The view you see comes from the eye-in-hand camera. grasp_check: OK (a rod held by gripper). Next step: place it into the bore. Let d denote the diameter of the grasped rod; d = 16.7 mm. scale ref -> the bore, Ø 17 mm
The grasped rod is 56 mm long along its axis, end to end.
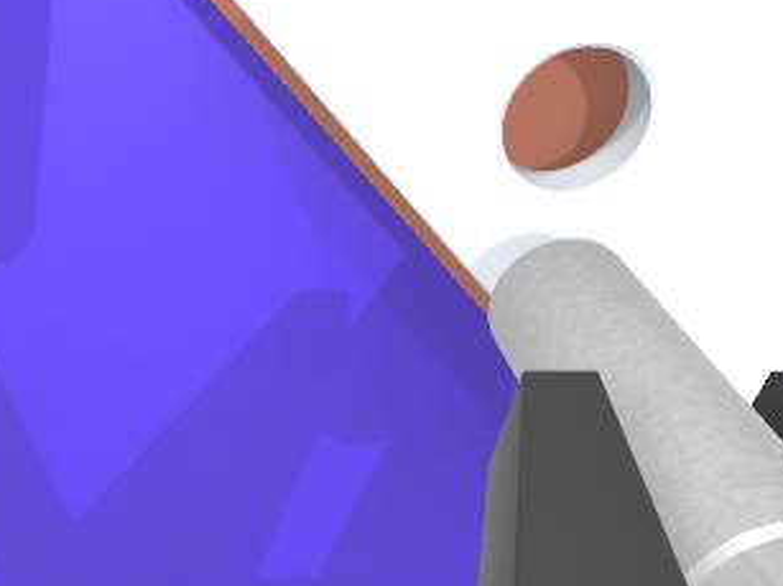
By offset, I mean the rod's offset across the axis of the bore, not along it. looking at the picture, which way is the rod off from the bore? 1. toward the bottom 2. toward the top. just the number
1
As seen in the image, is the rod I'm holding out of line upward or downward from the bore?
downward
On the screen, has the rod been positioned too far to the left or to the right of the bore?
It has been positioned too far to the left.
